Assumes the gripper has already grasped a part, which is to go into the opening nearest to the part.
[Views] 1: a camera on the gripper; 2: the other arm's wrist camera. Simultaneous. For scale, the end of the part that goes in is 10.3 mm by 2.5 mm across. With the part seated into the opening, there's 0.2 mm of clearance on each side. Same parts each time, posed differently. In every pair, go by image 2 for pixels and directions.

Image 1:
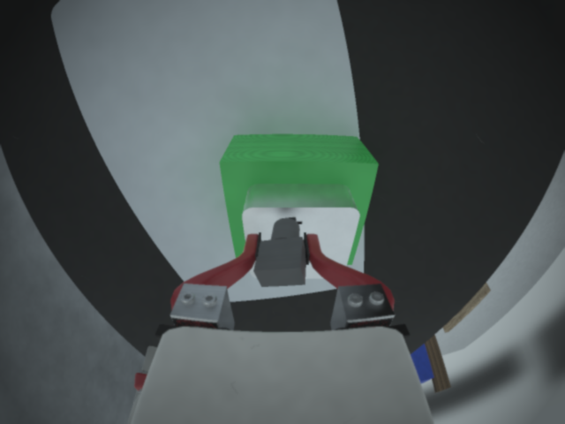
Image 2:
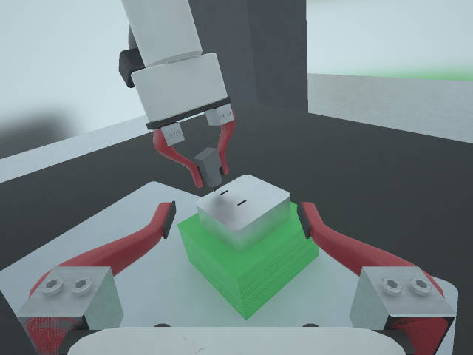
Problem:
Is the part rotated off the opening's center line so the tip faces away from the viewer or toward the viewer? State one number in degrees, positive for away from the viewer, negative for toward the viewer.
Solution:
3
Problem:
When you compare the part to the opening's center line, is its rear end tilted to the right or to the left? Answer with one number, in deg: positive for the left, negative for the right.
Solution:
5
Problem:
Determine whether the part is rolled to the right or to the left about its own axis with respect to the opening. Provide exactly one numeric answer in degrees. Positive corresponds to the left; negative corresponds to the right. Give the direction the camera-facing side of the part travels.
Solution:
-13
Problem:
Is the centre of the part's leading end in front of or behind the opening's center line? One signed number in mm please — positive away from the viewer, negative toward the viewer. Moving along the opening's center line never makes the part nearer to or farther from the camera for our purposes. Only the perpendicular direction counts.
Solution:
3.6
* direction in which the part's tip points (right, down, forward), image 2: [0.22, 0.81, 0.54]

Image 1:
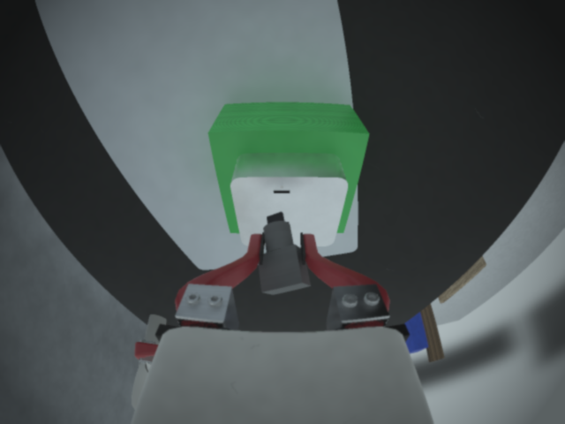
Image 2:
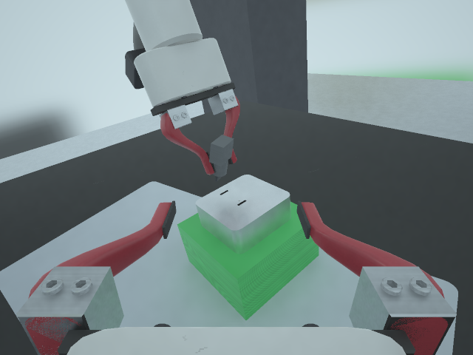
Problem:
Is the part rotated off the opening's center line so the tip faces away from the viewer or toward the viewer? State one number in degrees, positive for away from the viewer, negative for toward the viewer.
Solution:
9
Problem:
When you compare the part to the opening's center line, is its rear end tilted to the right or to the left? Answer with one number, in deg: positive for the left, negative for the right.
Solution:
-15
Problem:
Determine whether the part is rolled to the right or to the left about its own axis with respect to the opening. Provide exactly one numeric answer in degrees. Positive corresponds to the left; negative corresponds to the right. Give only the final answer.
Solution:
-25
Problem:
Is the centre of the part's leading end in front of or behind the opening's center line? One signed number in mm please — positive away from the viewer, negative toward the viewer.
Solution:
-2.7
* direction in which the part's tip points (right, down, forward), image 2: [-0.13, 0.81, 0.58]
